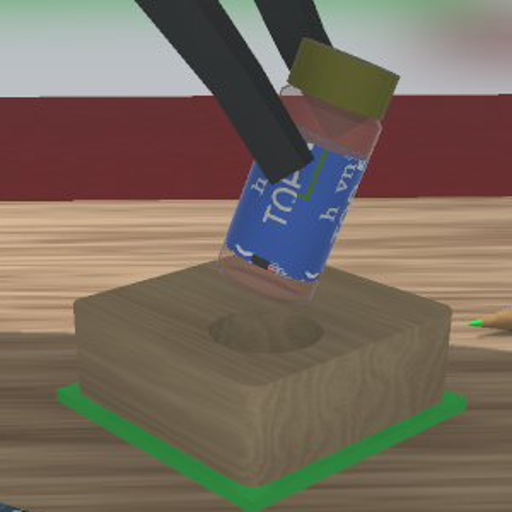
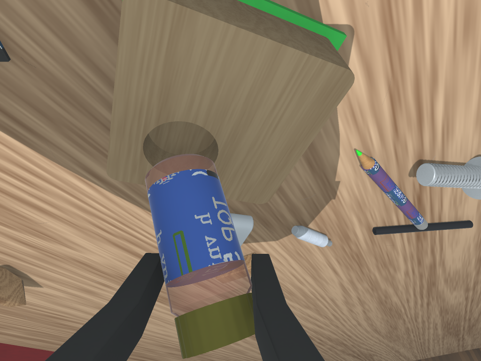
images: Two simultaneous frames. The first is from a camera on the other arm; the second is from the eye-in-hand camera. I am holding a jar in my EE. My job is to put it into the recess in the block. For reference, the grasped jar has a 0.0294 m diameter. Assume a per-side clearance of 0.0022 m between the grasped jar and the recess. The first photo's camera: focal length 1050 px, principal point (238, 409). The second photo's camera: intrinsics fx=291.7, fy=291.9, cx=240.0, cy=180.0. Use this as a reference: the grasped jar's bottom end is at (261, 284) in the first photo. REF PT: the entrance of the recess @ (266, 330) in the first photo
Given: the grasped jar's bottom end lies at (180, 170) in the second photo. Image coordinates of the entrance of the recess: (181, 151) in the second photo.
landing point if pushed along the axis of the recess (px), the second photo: (181, 148)
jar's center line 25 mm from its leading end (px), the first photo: (293, 204)

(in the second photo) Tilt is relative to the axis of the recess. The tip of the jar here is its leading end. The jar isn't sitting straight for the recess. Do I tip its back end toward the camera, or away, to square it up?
Toward

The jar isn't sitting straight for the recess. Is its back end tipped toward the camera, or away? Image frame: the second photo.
Away
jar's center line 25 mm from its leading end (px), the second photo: (194, 225)
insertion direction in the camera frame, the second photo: [-0.10, -0.74, 0.67]
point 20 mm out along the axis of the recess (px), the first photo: (267, 265)
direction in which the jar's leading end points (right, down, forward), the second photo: [-0.30, -0.87, 0.40]
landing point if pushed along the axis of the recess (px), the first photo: (261, 329)

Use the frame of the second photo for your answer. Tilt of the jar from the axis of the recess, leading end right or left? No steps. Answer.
left

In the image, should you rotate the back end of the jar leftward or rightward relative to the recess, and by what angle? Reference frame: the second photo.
Leftward, 15°

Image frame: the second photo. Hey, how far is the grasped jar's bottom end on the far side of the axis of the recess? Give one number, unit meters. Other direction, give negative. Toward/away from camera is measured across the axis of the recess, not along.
-0.0016

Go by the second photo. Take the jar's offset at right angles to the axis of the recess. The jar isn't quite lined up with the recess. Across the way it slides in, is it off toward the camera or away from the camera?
toward
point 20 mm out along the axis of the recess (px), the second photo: (180, 184)

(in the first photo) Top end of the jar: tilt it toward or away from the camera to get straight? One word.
toward

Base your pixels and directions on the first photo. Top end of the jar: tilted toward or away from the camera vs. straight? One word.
away
